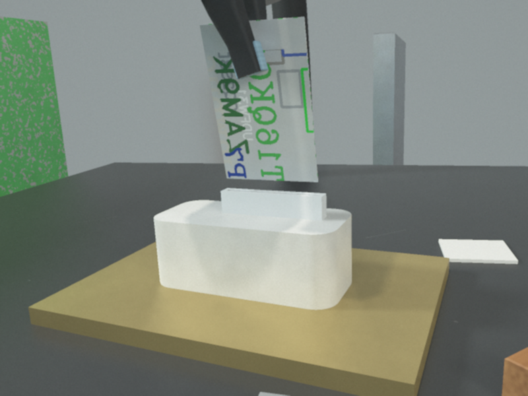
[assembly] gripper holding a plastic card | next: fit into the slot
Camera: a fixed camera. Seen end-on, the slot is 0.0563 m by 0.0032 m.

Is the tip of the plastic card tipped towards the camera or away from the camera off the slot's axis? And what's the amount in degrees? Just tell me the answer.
Away, 14°
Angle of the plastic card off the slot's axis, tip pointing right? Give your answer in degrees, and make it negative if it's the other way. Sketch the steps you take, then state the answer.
Tip at [271, 180]
50 mm back along its center line: [259, 93]
If it were straight, that would be at [267, 88]
The difference has a component of 7.6 px left
At about 1.9 px/mm, that's 7.6 / 1.9 = 4.0 mm
Its top leans asin(4.0 / 50) = 5° that way, so its tip points right
Answer: 5
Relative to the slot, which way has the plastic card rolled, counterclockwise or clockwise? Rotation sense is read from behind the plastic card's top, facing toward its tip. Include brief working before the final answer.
Across its tip, its midline runs from [229, 178] to [315, 181]
Matched to the slot, that would run from [230, 176] to [314, 183]
So it's rolled about 4° counterclockwise
Answer: Counterclockwise
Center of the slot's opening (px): [271, 192]
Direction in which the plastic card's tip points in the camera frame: [0.12, 0.88, 0.47]
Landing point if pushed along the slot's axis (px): [271, 192]
